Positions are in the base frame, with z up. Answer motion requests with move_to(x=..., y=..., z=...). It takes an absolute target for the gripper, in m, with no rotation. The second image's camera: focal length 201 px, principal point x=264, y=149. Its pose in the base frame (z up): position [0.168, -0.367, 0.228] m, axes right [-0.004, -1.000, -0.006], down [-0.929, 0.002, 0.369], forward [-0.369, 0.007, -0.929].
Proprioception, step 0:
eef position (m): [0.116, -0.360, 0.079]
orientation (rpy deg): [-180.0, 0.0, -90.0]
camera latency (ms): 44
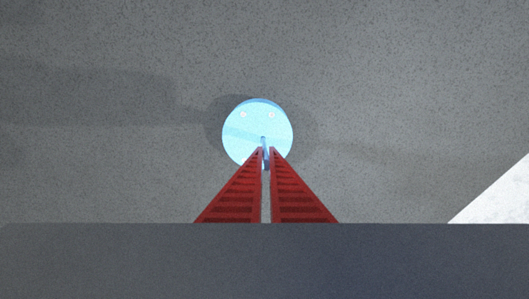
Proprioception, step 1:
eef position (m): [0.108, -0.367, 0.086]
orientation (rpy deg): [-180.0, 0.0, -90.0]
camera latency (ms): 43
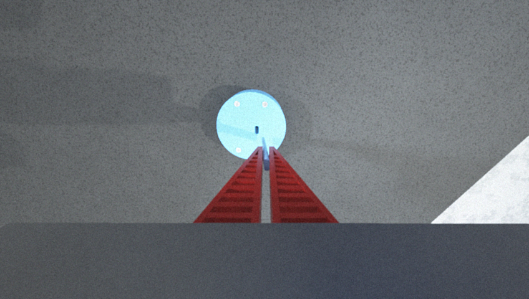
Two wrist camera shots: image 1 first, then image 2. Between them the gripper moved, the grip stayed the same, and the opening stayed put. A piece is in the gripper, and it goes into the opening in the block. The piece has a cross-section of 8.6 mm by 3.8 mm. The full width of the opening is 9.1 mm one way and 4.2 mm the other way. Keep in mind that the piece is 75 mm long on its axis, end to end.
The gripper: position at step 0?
[0.116, -0.360, 0.079]
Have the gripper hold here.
move_to(x=0.108, y=-0.367, z=0.086)
